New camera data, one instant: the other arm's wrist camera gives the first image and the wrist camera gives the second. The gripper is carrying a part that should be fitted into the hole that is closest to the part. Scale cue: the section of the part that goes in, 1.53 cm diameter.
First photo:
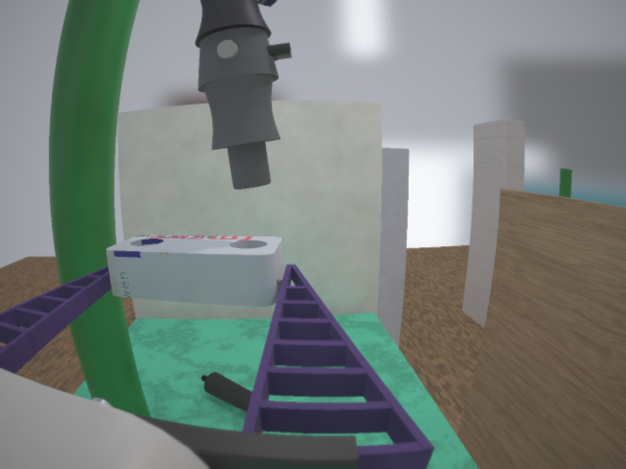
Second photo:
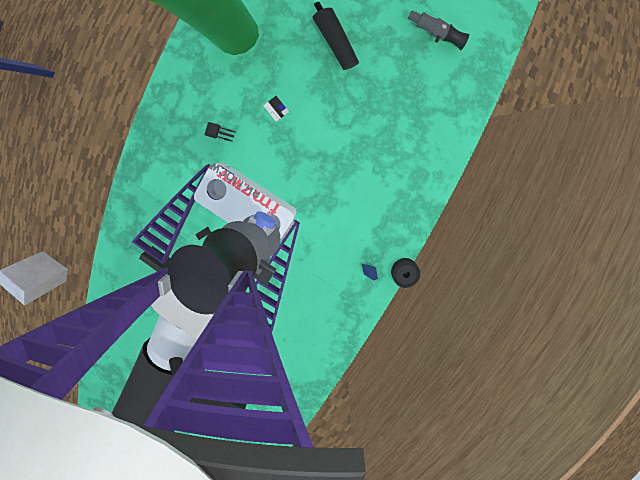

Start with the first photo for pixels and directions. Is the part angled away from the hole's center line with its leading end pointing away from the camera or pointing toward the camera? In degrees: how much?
2.8° away
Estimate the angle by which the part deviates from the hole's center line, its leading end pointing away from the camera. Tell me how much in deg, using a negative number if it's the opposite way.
2.8
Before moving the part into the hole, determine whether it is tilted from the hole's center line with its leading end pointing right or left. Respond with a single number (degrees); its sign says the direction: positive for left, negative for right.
-8.2
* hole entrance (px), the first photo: [248, 244]
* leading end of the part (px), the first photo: [252, 186]
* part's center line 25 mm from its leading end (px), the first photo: [243, 123]
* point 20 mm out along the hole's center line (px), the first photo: [247, 194]
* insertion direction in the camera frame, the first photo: [-0.01, 0.98, 0.19]
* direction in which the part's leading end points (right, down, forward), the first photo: [0.12, 0.96, 0.26]
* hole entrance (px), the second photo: [269, 224]
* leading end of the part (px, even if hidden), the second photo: [267, 230]
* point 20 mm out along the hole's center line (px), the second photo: [264, 230]
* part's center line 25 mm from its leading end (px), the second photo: [254, 240]
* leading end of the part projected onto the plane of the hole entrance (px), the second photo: [273, 223]
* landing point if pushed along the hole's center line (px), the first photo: [253, 243]
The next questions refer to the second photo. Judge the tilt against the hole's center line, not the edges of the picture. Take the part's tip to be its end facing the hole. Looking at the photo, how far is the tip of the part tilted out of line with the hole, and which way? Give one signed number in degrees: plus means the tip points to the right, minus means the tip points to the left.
8.7°
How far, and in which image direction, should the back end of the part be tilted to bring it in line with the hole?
8.7° to the right
